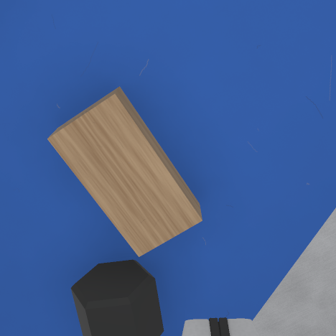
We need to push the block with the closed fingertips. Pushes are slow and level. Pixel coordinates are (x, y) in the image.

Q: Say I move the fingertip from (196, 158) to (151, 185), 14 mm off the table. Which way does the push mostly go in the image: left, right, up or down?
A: left

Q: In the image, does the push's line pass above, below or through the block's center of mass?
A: Below it

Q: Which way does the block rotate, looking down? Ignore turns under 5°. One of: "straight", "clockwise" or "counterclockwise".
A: clockwise
